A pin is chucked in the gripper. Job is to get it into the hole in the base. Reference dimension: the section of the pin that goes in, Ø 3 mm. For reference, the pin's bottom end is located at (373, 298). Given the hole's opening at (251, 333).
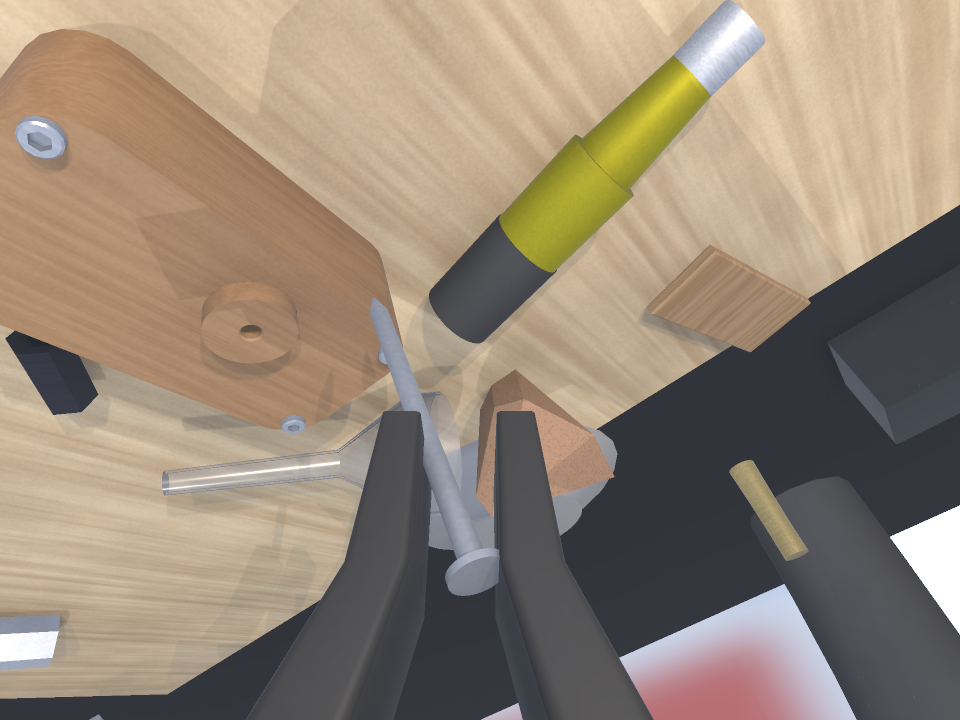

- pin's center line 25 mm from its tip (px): (408, 390)
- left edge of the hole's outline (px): (240, 334)
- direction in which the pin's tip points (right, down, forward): [-0.33, -0.60, 0.73]
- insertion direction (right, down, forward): [-0.26, -0.74, 0.62]
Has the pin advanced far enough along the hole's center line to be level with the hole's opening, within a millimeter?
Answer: no
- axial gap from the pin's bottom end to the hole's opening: 11.8 mm
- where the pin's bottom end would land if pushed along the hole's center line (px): (364, 255)
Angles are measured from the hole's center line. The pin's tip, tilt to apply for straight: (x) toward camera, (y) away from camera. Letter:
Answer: x
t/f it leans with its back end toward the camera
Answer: true
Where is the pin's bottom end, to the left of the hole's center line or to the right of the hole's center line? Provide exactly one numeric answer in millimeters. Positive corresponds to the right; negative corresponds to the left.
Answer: 22.2
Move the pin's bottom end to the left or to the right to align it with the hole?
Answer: left
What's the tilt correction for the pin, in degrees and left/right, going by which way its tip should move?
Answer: 3.1° right
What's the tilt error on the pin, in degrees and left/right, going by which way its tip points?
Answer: 3.1° left
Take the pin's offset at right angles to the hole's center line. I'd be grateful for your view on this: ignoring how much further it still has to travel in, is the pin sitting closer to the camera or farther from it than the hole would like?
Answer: closer
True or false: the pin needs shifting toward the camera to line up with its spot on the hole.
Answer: False
